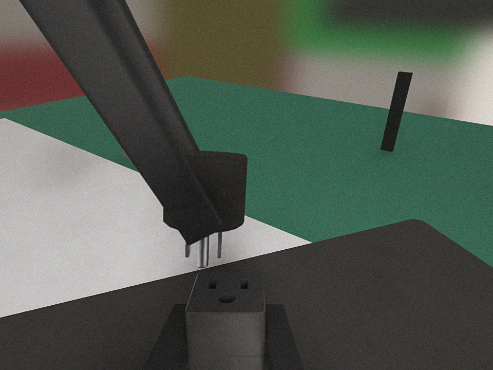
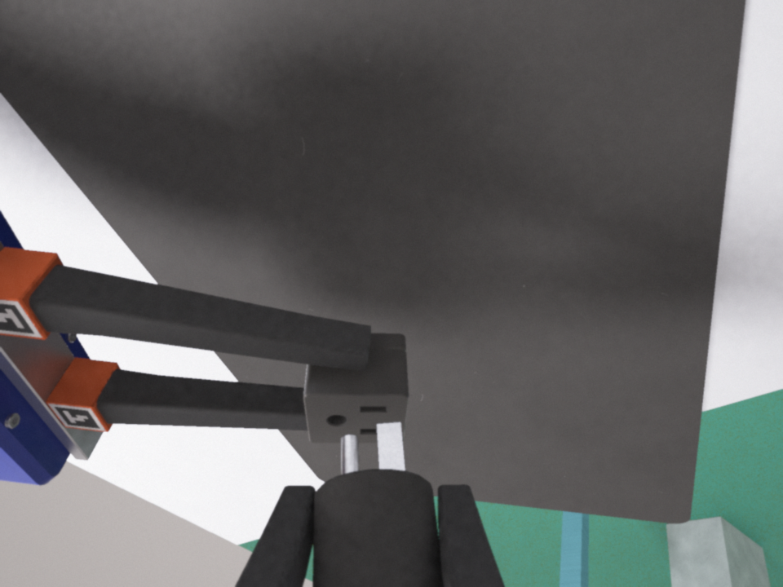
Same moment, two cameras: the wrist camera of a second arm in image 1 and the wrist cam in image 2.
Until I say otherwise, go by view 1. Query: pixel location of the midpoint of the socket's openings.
(227, 290)

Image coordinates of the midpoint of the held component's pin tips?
(202, 260)

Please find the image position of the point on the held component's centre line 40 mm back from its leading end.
(206, 158)

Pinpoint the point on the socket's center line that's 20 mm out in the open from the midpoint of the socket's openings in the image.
(226, 241)

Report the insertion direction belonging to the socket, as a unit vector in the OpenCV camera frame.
[0.01, 0.98, 0.22]

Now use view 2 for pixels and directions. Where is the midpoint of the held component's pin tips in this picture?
(371, 435)

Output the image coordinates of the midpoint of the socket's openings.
(356, 420)

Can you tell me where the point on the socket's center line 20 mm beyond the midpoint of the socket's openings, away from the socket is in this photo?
(355, 484)

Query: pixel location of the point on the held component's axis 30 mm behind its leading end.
(376, 551)

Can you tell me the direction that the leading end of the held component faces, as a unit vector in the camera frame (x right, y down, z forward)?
[-0.07, -0.76, 0.65]

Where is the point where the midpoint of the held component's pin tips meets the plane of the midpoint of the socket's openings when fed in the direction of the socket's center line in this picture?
(371, 402)

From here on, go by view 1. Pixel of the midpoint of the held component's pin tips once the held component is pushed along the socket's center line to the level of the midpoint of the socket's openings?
(203, 284)

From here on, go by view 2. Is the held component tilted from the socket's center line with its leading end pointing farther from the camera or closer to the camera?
Closer

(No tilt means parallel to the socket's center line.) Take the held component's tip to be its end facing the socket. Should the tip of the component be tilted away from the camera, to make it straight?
Yes

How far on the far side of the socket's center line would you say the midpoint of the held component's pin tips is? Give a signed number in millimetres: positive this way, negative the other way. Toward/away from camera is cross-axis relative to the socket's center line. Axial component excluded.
-10

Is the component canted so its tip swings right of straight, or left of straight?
Left

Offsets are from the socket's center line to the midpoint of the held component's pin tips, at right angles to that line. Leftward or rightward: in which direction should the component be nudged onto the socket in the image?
Leftward

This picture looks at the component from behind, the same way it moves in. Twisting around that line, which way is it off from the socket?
Counterclockwise.

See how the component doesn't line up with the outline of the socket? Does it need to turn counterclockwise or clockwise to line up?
clockwise

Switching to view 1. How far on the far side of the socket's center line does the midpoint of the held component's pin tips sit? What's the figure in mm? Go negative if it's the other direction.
+5

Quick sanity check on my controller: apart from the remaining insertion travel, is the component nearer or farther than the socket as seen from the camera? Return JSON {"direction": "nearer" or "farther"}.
{"direction": "farther"}
